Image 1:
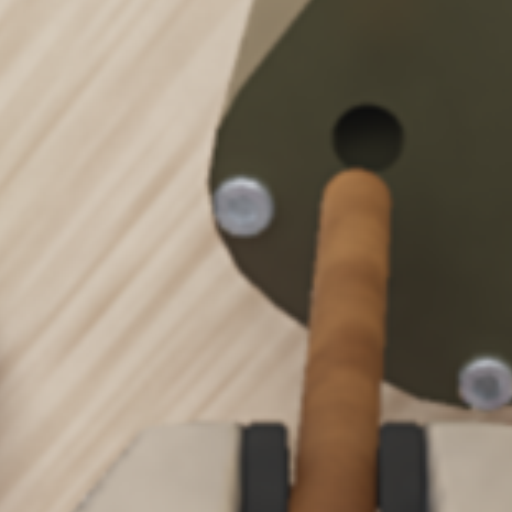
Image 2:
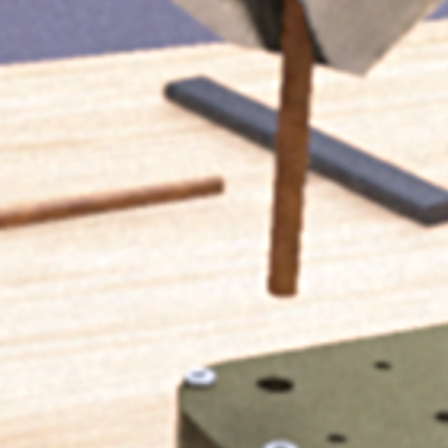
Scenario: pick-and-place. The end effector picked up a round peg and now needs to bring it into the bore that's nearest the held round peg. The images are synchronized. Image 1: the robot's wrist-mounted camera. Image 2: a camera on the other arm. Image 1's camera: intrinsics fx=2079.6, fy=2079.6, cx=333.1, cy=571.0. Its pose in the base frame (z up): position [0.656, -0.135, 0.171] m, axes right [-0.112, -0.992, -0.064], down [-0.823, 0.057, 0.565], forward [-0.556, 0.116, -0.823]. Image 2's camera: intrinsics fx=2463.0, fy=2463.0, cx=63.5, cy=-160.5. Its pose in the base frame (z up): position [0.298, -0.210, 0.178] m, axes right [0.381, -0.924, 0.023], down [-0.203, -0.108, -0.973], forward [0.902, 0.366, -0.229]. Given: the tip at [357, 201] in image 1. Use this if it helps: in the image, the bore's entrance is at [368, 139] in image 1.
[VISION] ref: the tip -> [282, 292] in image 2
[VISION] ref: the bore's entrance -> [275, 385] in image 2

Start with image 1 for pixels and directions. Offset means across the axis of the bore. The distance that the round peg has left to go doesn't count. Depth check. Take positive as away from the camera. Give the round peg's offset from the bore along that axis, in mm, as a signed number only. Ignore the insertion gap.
-1.0
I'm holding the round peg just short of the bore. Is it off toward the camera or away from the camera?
It's off toward the camera.
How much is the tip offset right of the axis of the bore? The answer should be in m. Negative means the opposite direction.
-0.0002
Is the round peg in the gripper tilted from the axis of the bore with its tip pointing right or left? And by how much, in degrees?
Left, 1°
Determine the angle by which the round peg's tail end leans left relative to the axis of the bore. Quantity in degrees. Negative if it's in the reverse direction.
-1
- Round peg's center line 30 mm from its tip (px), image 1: [338, 429]
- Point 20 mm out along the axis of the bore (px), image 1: [352, 260]
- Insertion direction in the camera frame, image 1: [0.06, -0.56, 0.82]
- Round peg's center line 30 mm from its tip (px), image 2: [296, 83]
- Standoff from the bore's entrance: 0.0132 m
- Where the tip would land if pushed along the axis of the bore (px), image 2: [277, 381]
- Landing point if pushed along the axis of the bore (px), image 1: [367, 125]
